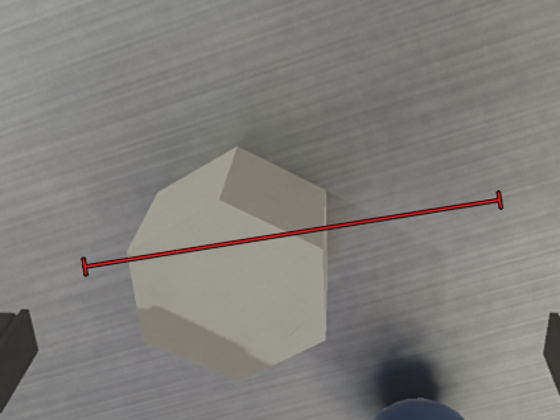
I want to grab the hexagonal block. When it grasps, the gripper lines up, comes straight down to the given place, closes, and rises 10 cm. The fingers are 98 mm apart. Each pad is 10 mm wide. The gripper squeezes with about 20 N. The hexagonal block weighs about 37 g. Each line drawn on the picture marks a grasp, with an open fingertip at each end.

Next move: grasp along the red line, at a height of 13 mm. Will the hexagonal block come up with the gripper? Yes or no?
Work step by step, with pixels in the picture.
Open fingertips: (84, 266) and (499, 199)
Way in: clear.
The fingers overlap it by 15 mm from their tips.
Width at the pads: 42 mm
Once gripped, the pads press on it about 5° from head-on.
Weight: about 37 g
Center of mass: (237, 262), 5 mm horizontally from the middle of where it's gripped
The pads can hold that.
Answer: Yes
